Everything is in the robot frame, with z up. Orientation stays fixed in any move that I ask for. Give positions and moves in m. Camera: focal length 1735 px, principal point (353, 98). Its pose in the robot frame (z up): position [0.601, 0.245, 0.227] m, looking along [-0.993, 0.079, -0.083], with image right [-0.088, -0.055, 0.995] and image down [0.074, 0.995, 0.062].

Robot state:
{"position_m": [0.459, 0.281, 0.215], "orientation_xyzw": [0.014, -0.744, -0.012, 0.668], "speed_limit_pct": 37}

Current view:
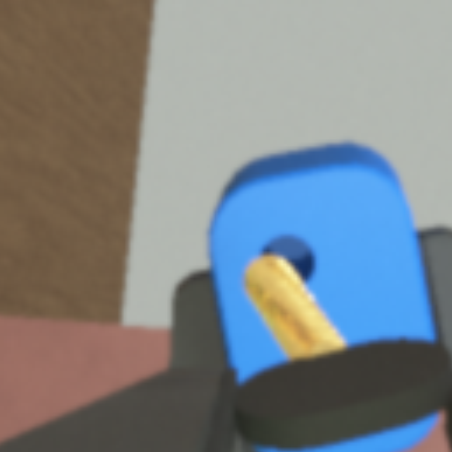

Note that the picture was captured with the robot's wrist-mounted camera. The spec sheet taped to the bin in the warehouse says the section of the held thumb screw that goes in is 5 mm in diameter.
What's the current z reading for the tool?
0.215
